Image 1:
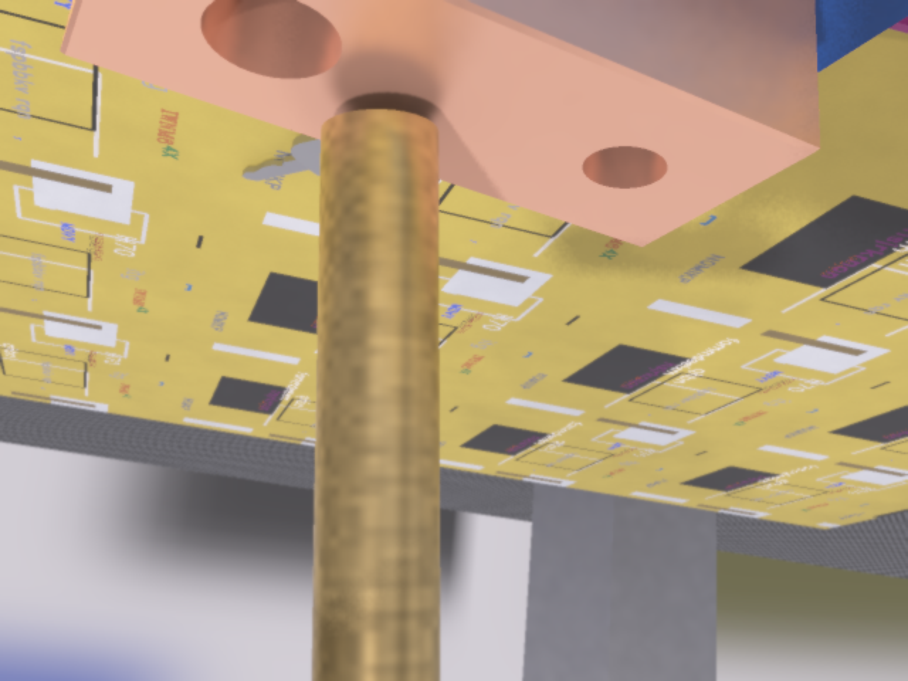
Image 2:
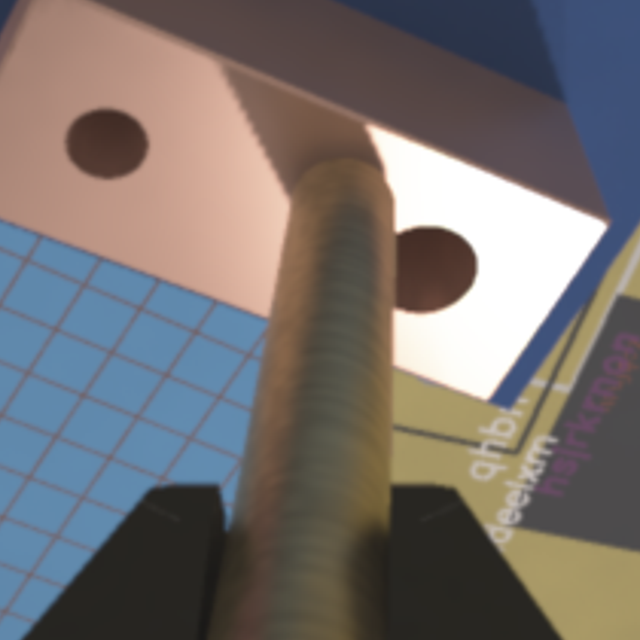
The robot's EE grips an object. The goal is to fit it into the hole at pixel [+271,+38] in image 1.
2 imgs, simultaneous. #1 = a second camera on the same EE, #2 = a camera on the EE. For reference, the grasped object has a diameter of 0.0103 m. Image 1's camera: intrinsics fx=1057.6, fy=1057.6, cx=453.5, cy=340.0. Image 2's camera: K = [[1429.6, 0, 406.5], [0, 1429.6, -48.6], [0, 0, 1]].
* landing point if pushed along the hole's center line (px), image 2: [342, 195]
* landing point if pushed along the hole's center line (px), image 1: [382, 110]
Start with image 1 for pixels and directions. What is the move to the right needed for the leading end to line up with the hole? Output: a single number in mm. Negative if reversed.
-9.9
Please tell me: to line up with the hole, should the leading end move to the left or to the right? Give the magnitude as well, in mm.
left, 9.9 mm
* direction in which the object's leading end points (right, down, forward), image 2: [0.00, -0.24, 0.97]
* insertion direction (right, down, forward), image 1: [0.09, -0.94, 0.34]
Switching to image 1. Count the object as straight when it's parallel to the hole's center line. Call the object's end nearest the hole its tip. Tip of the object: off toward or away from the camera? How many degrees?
Toward, 9°
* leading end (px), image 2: [343, 207]
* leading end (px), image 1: [379, 132]
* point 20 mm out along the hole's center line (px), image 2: [447, 407]
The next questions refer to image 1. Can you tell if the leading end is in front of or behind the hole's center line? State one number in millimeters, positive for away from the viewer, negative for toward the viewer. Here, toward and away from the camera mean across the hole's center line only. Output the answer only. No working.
+7.7
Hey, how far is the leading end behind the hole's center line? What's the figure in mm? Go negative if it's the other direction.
+7.7
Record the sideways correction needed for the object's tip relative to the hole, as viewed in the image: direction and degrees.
Right, 7°
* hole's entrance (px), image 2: [425, 270]
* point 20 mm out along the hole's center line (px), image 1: [232, 267]
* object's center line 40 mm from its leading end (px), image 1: [376, 603]
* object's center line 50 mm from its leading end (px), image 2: [309, 539]
